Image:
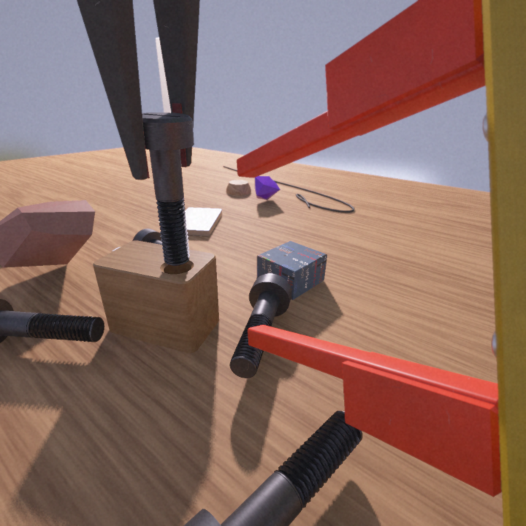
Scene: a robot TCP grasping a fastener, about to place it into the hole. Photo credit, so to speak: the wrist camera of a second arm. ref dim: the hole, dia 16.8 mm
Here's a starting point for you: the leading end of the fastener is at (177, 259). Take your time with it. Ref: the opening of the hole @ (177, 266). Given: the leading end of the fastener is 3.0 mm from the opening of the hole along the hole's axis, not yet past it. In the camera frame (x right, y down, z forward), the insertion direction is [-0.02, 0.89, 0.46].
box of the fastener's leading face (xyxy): [164, 254, 188, 265]
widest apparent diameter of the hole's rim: 28 px
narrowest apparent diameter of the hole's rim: 12 px
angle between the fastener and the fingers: 3 deg
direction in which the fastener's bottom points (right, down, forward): [-0.04, 0.86, 0.50]
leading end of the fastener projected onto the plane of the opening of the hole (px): (177, 264)
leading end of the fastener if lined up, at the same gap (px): (176, 261)
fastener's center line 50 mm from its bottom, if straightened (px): (167, 178)
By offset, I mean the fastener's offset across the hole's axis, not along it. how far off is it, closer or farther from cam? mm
farther, 2.7 mm
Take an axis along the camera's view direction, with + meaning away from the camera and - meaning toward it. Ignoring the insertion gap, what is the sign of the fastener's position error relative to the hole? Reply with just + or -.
+
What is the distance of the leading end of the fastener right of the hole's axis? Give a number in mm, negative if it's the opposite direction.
0.3
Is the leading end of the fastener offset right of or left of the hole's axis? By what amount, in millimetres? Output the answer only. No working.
right, 0.3 mm
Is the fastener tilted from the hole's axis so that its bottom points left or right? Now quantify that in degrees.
0 deg
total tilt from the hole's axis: 3 deg
